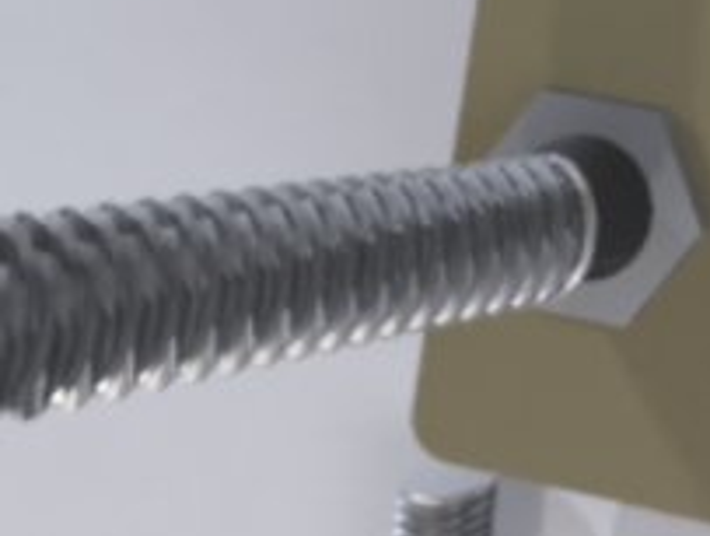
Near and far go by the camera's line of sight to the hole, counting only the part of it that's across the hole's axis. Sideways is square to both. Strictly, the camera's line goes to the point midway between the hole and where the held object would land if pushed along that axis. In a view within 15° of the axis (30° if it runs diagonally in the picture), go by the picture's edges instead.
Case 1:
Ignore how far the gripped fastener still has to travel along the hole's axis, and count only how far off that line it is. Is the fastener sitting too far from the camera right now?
Yes
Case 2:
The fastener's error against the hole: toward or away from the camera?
Away
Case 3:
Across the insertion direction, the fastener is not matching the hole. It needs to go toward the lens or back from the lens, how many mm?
Toward the lens, 1.3 mm.
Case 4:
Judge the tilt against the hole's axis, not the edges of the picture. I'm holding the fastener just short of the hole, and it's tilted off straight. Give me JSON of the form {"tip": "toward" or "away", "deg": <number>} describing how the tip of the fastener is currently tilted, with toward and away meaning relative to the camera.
{"tip": "toward", "deg": 20}
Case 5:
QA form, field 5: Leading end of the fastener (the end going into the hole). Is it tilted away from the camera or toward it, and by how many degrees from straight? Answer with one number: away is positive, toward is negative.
-20°
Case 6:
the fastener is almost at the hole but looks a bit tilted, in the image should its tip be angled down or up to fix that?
its tip should be angled up.
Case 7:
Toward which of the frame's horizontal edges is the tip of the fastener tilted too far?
Toward the bottom edge
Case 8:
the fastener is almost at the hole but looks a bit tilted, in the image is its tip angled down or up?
its tip is angled down.
